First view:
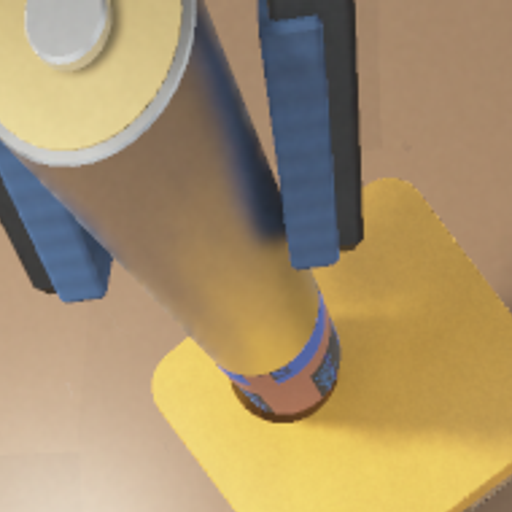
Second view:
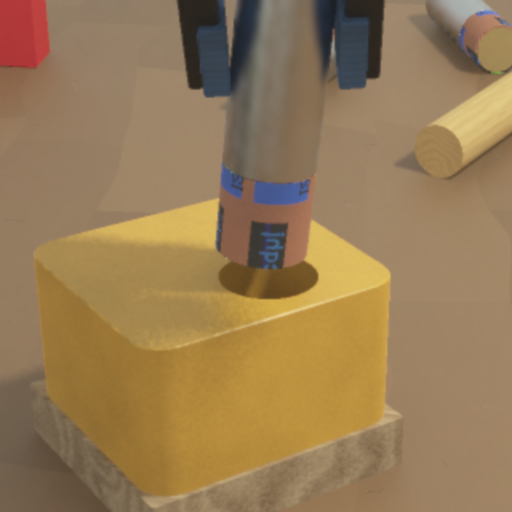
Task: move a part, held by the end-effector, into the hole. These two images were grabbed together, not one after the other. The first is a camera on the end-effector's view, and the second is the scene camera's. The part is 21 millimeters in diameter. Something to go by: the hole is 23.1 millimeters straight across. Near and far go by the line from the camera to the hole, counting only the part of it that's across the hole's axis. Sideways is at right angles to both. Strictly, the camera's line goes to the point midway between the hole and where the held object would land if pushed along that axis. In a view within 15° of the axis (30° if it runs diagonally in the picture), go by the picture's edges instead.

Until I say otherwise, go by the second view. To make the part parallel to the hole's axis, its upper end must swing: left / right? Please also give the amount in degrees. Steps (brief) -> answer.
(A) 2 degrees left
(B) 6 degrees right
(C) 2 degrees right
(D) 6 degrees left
Lower end at (261, 249)
50 mm back along its center line: (282, 35)
If it were straight, that would be at (259, 33)
The difference has a component of 23.4 px right
At about 4.77 px/mm, that's 23.4 / 4.77 = 4.9 mm
Its upper end leans asin(4.9 / 50) = 6° that way, so its lower end points left
So: D
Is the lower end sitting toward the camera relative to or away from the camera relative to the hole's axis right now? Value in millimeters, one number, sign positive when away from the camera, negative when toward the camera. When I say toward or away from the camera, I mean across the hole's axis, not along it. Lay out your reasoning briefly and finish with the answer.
The second view: lower end at (261, 249), hole at (268, 276)
The first view: lower end at (287, 358), hole at (283, 365)
Let g be the gap along the axis, d the offset away from the second view's camera, and s the offset to the right in the second view
s ≈ -1.6 mm
In the second view it looks 6.1 mm out along the axis: 0.89 g + 0.45 d = 6.1
In the first view it looks 0.8 mm out along the axis: 0.38 g - 0.88 d + 0.28 s = 0.8
Solving: g = 6.2 mm, d = 1.3 mm
So: 1.3
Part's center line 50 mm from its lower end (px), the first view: (177, 188)
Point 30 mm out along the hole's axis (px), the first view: (252, 290)
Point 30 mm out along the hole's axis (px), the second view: (267, 153)
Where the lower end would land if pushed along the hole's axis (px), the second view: (261, 273)
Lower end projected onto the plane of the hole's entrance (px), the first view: (292, 370)
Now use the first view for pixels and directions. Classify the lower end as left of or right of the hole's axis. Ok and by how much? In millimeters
Right, 1.2 mm
